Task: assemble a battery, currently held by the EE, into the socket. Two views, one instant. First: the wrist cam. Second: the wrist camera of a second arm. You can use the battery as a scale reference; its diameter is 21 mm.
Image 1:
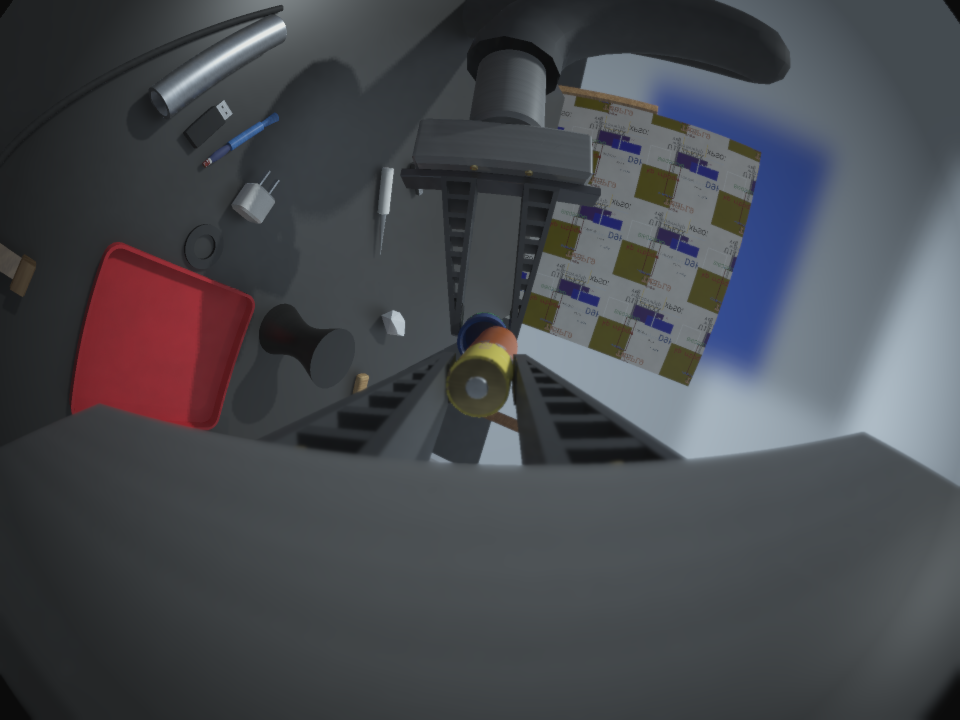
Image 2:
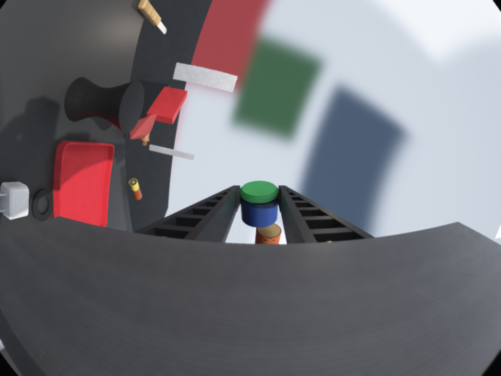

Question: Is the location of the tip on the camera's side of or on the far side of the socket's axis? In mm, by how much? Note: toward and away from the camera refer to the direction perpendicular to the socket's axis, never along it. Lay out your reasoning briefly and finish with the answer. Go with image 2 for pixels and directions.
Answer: Tip at (268, 229), socket at (259, 216)
Gap along the axis ≈ 12.1 mm
Pushed straight in, it lands at (269, 217)
Its miss has a component of 0.5 px towards the camera
Scale that way ≈ 0.73 px/mm
Offset = 0.5 / 0.73 = 0.7 mm
=> 0.7 mm to the camera's side
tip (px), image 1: (497, 346)
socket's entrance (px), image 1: (482, 342)
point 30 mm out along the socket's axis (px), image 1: (480, 353)
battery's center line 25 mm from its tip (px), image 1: (491, 357)
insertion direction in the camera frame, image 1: [0.05, -0.19, 0.98]
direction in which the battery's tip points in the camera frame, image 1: [0.14, -0.18, 0.97]
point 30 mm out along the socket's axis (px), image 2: (259, 244)
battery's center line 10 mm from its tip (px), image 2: (267, 238)
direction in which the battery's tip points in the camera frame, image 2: [0.06, -0.91, -0.42]
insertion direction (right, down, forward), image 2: [-0.03, -0.91, -0.40]
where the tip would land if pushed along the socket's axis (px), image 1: (497, 342)
